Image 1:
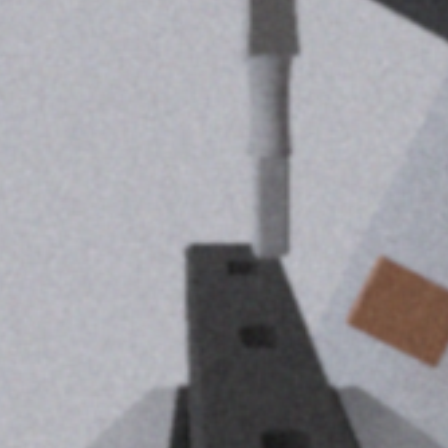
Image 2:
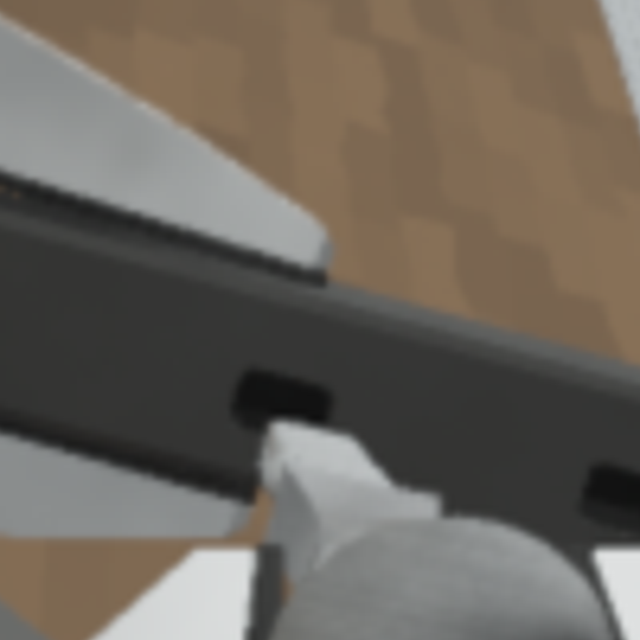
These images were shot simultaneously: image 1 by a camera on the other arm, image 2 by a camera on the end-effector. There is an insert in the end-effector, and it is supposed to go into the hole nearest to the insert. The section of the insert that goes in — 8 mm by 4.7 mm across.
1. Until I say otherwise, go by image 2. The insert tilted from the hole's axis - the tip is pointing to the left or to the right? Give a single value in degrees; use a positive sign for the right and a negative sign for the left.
-7

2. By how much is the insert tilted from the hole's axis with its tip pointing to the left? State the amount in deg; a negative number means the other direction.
7

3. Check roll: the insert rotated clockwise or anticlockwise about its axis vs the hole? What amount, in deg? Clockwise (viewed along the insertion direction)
1 degree anticlockwise

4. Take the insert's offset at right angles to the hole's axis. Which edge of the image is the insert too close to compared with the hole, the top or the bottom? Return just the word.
bottom

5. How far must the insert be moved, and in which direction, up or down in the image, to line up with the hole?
2 mm up

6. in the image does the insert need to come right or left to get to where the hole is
left

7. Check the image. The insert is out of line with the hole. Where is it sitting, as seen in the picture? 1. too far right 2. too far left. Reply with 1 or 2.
1
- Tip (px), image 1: (270, 253)
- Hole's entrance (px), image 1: (260, 336)
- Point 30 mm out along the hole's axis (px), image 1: (264, 126)
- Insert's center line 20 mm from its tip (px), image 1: (269, 108)
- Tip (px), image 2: (307, 455)
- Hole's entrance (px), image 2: (281, 408)
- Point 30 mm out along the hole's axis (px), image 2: (272, 468)
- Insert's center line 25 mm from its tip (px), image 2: (346, 519)
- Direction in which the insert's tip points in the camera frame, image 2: [-0.12, -0.23, 0.97]
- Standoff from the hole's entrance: 12 mm
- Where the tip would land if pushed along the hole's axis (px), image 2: (309, 432)
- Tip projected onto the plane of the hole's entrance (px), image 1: (268, 328)
